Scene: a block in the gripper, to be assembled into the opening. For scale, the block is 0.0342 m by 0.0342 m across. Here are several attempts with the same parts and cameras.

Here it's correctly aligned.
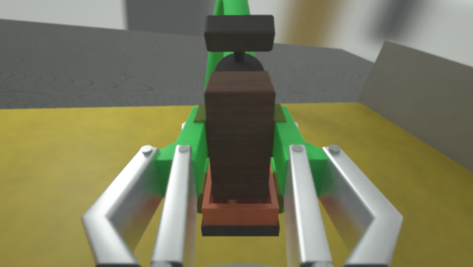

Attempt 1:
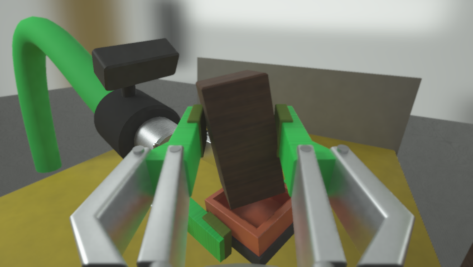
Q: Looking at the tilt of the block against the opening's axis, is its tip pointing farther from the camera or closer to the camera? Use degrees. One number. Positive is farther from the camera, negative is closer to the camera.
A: -6.4
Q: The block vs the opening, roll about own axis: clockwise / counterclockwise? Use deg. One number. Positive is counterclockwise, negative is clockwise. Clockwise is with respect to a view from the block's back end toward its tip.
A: -29.6
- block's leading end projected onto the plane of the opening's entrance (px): [251, 194]

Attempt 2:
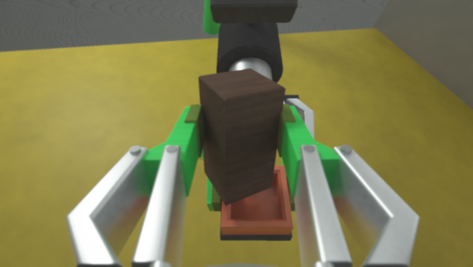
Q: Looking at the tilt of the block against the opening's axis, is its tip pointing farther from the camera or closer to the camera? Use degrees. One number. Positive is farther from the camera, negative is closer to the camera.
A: -18.0
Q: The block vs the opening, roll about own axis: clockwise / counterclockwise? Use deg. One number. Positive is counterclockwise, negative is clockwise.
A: 28.4
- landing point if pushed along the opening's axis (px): [236, 186]

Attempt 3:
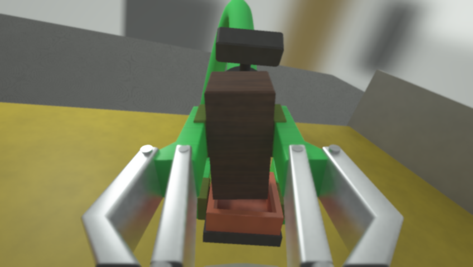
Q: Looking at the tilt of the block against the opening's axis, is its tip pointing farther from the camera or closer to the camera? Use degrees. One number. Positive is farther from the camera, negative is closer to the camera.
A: 4.1
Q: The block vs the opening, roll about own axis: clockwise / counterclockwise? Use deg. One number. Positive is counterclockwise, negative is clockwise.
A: 0.0
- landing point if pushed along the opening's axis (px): [239, 187]

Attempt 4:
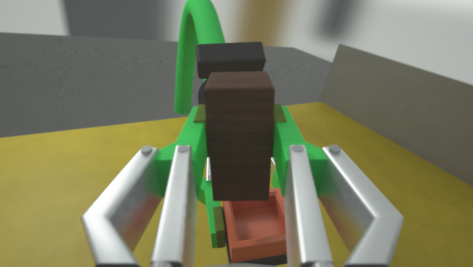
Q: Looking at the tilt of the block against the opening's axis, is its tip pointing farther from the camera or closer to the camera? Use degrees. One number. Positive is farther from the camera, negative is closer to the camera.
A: -3.0
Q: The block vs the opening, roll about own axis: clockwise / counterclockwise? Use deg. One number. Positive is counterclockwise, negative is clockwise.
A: -10.2
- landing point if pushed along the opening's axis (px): [240, 208]

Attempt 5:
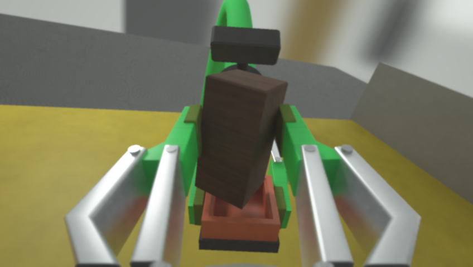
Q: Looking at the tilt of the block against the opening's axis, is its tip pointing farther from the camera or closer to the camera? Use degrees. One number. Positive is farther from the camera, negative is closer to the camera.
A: -3.5
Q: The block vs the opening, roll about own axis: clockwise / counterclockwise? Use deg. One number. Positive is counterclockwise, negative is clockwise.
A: -28.0
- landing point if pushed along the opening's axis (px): [230, 191]

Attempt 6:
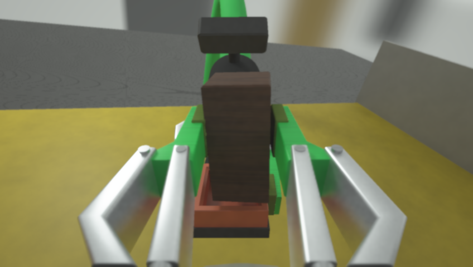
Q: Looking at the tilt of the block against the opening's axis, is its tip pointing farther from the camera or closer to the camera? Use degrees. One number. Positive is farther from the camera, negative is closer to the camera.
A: -6.0
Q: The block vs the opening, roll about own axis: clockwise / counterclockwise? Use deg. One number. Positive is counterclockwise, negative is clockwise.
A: -5.9
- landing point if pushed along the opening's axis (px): [243, 188]

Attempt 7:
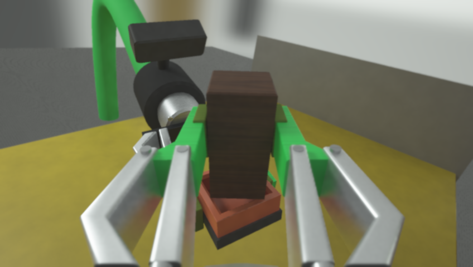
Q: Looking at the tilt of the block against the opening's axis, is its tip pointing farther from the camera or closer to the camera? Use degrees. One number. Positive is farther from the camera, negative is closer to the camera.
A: 1.6
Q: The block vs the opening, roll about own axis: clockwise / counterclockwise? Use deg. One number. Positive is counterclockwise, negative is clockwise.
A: -28.6
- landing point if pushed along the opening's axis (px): [237, 184]
